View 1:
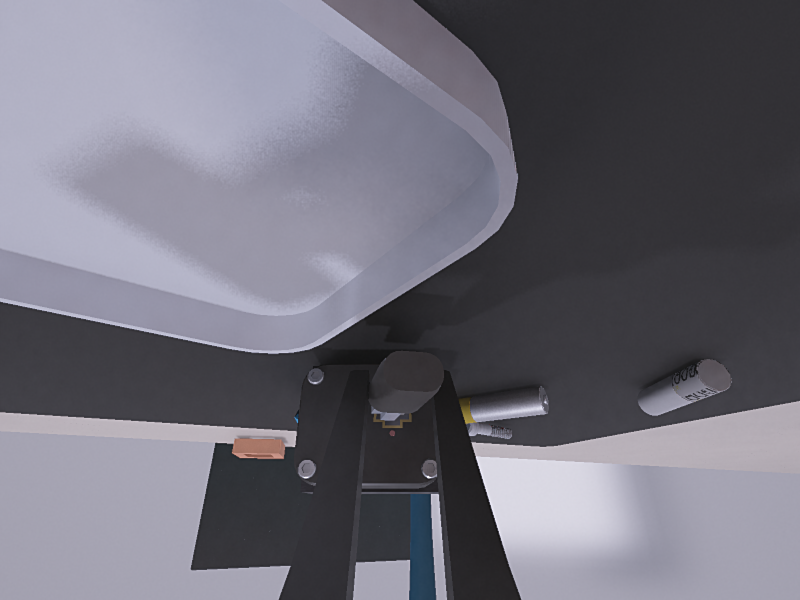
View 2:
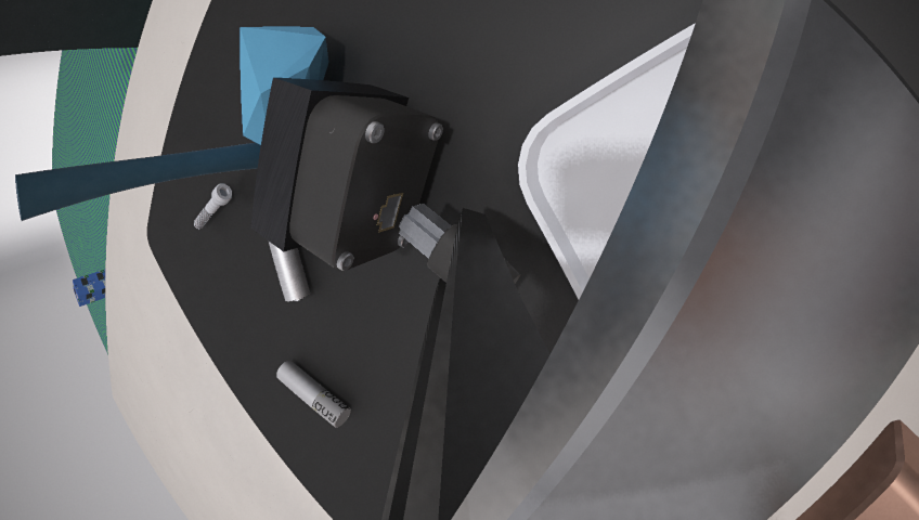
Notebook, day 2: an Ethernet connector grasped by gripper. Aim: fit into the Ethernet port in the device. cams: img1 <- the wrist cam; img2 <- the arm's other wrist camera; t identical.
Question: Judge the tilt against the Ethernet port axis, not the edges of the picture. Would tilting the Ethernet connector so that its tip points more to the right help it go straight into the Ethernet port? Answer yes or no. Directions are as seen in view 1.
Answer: yes
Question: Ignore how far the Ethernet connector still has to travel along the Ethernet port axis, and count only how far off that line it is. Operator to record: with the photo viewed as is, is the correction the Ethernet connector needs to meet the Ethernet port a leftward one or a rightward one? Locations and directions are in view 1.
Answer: Rightward
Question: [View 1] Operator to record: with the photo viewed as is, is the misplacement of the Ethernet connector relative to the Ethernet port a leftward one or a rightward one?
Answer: Leftward
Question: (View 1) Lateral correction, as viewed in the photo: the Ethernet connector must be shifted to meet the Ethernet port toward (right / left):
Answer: Right
